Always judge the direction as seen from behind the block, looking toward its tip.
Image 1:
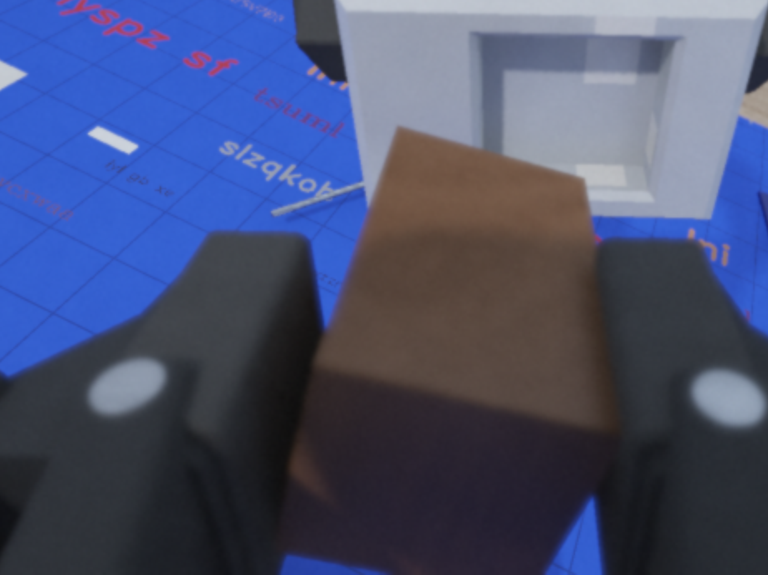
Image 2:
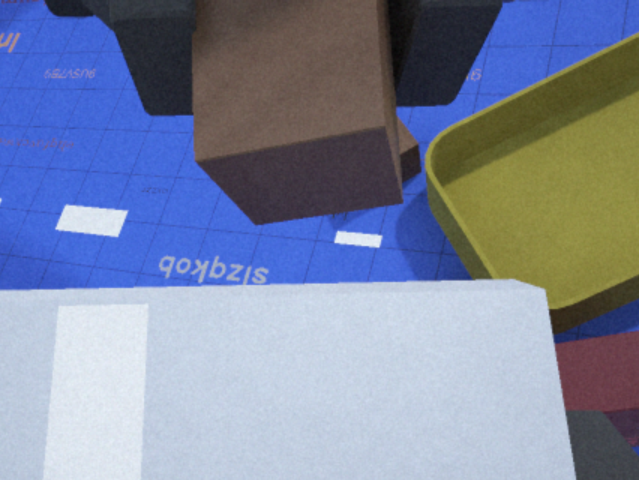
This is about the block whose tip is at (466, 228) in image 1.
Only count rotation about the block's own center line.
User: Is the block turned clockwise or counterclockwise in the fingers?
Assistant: clockwise
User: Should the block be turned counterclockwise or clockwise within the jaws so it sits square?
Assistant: counterclockwise
